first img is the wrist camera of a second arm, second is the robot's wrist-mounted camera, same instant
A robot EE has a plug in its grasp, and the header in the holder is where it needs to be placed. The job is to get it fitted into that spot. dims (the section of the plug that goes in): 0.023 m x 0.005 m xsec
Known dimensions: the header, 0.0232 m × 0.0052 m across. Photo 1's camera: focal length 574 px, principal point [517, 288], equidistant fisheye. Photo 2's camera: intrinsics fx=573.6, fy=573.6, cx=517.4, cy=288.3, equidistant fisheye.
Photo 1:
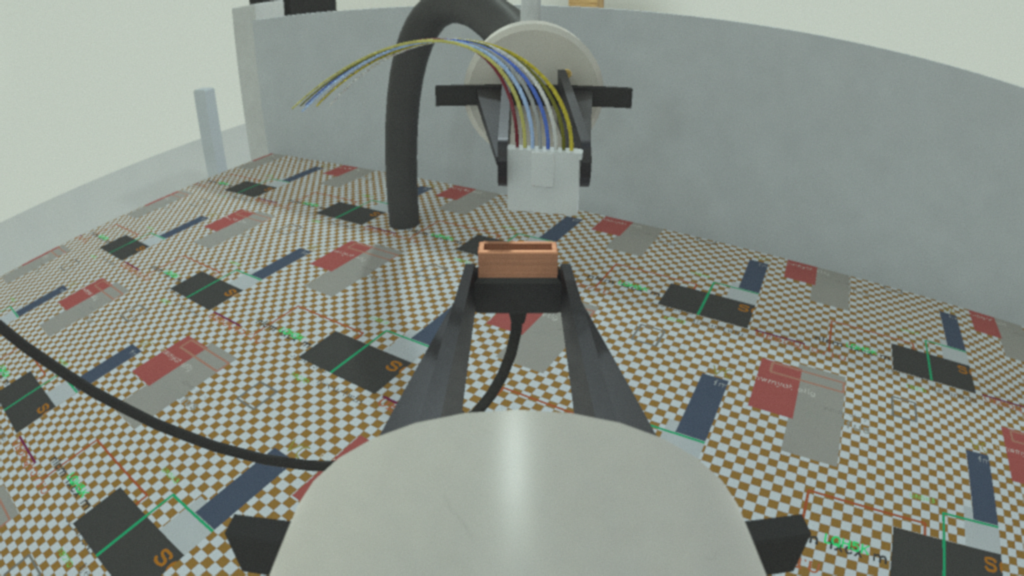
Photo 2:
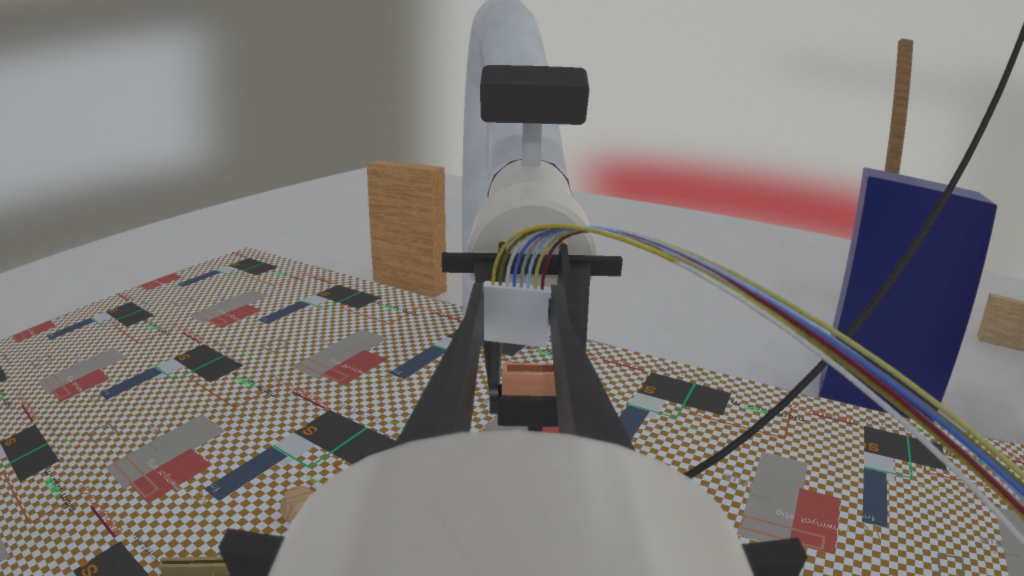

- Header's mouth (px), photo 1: [517, 246]
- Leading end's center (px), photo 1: [543, 210]
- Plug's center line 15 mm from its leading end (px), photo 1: [543, 167]
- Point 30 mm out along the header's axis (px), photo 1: [517, 161]
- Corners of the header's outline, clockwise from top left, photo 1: [484, 243], [551, 243], [552, 250], [483, 250]
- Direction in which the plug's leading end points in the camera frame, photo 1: [0.00, 0.87, 0.50]
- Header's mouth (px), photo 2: [537, 368]
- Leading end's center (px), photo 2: [516, 341]
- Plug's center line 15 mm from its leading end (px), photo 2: [517, 303]
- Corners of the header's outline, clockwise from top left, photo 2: [507, 364], [568, 365], [569, 372], [506, 371]
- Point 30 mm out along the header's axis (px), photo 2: [540, 294]
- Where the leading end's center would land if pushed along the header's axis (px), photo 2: [515, 370]
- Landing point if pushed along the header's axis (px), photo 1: [542, 244]
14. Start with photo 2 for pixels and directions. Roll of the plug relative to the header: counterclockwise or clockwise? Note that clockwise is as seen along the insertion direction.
Clockwise
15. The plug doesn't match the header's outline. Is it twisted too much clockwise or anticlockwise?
clockwise
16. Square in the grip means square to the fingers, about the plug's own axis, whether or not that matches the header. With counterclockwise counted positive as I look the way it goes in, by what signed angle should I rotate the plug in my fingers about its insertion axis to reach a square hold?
11°
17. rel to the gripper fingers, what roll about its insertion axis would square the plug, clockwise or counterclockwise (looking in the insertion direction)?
counterclockwise
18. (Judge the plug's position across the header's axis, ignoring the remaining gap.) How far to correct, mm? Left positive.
-8.3 mm
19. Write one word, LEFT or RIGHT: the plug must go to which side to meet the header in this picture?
RIGHT
